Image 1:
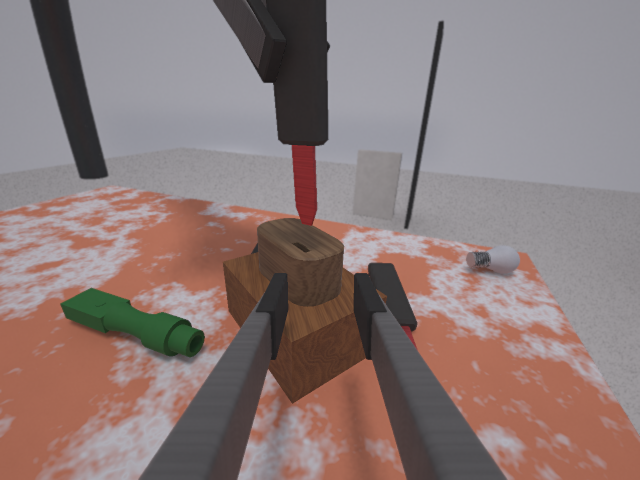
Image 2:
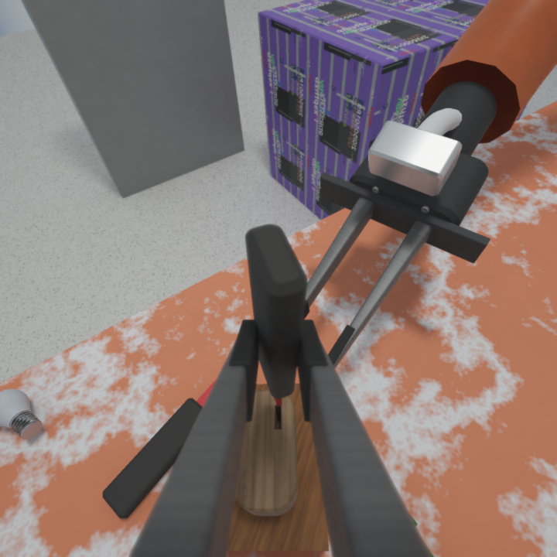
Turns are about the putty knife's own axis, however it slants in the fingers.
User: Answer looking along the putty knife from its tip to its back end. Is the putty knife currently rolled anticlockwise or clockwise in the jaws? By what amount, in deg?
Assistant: Clockwise, 20°

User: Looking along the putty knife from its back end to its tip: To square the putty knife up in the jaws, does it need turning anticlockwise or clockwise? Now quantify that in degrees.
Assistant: Clockwise, 20°

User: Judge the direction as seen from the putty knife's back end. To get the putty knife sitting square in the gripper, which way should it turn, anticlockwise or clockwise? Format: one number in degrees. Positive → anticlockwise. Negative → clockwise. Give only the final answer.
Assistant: -20

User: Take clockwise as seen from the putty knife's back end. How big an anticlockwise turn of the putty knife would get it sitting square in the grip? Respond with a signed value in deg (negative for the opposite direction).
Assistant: -20
